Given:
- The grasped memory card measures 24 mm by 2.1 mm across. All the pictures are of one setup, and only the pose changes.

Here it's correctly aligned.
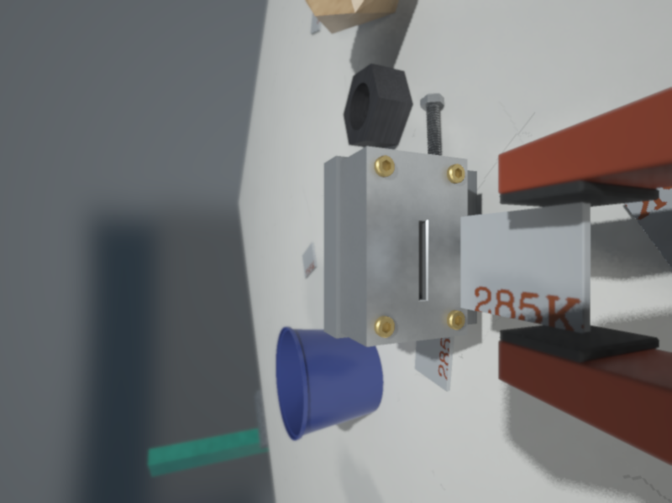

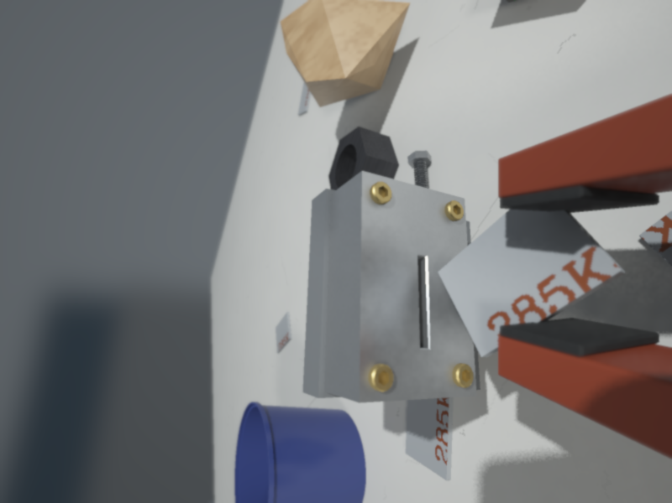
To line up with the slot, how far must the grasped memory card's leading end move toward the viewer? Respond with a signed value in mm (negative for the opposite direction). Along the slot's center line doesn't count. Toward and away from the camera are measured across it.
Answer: 1.5
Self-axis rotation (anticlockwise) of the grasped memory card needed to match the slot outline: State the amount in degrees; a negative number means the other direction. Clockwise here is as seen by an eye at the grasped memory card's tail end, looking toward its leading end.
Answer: 1
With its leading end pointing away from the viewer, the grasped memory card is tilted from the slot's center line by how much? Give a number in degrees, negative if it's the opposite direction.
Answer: -13
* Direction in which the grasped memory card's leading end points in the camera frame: [-0.53, 0.63, 0.56]
